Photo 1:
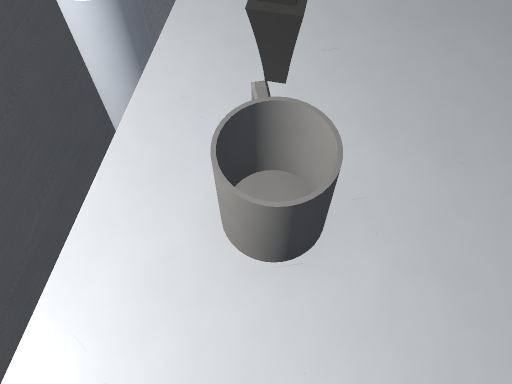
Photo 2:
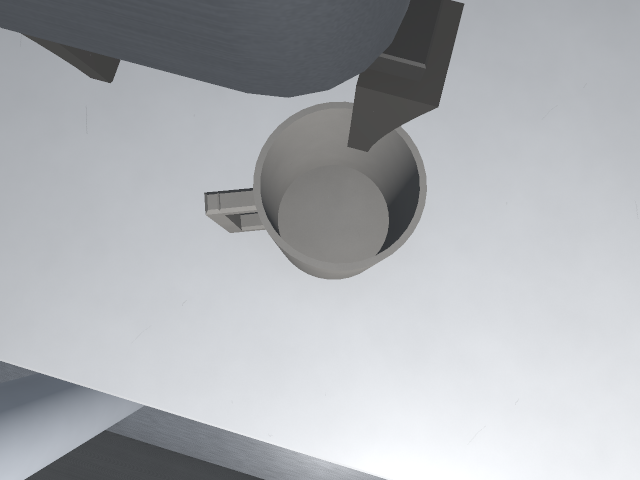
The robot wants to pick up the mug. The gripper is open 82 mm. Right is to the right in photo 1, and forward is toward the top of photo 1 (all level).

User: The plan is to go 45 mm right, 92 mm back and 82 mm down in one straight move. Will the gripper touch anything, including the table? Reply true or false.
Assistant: false
